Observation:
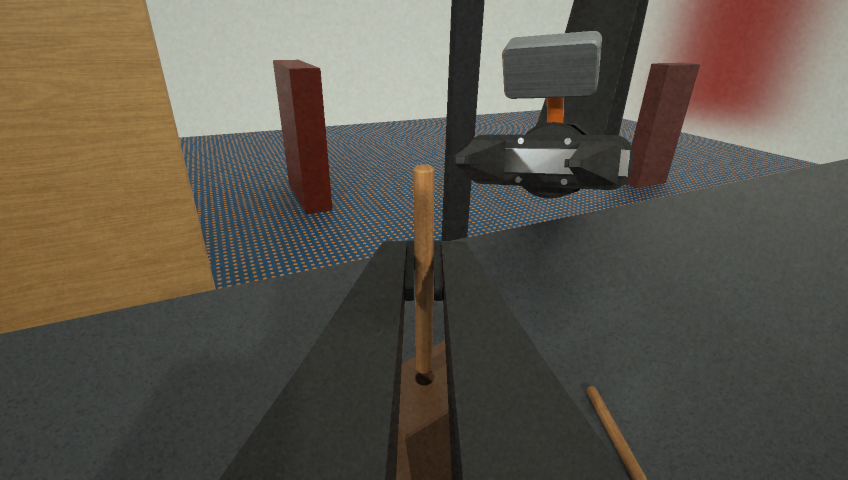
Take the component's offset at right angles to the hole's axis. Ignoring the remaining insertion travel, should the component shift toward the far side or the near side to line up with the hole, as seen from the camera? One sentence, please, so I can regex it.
It should shift toward the near side.
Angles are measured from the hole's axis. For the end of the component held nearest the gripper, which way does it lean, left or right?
right
